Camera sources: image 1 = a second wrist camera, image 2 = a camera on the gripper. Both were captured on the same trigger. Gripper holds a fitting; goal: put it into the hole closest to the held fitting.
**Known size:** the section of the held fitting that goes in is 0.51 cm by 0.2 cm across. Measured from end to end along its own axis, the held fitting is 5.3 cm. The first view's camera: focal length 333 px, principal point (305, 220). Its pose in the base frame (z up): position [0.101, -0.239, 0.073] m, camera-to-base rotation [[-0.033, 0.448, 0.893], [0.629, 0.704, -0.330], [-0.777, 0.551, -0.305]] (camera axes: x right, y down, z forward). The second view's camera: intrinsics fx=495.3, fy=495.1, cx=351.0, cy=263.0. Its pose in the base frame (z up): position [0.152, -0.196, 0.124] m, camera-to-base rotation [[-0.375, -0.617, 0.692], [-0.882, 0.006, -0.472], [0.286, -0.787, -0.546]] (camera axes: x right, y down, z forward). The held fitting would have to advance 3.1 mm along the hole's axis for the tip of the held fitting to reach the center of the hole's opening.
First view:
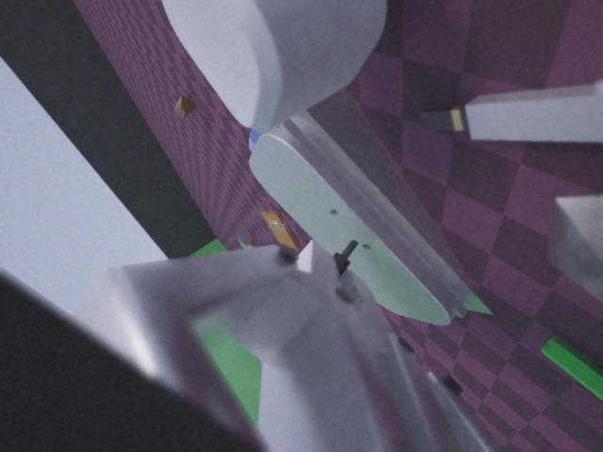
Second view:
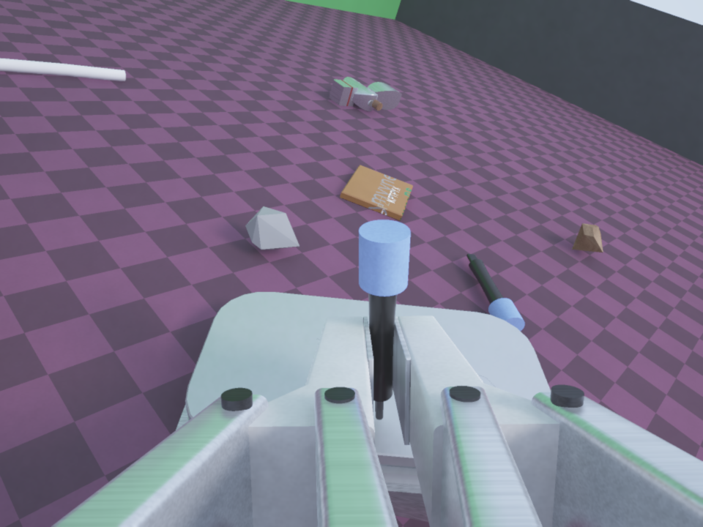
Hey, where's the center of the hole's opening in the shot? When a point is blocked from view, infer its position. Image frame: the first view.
(366, 246)

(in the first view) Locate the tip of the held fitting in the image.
(355, 241)

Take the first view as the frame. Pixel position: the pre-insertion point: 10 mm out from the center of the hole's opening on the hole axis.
(350, 265)

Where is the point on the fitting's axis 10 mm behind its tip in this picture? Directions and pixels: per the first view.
(339, 262)

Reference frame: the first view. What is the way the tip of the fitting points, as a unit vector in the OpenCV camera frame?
[0.61, -0.78, 0.18]

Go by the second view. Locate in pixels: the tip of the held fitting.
(379, 412)

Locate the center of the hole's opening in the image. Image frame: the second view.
(356, 409)

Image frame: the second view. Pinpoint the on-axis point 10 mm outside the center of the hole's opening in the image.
(360, 383)

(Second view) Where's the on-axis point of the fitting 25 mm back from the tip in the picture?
(381, 336)

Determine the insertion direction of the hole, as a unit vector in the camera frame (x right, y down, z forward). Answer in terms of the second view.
[-0.11, 0.82, 0.56]

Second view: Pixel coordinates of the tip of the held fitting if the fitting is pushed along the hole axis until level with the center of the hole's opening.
(377, 420)

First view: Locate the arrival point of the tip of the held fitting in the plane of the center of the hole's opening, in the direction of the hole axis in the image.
(360, 235)

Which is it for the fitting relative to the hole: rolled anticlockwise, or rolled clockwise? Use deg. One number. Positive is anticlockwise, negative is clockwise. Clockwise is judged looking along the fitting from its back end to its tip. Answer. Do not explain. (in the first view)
1.6

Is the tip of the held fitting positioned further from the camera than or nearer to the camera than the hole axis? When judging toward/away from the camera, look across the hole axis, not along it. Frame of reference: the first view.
Nearer

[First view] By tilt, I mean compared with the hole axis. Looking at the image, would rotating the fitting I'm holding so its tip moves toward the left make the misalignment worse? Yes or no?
Yes

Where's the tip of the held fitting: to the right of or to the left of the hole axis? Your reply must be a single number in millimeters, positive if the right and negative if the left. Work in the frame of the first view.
-4.5

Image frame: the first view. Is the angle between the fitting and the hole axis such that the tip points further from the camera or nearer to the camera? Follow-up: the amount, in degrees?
7.4 degrees nearer

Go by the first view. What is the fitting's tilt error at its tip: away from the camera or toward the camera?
The tip is off by 7.4° toward the camera.
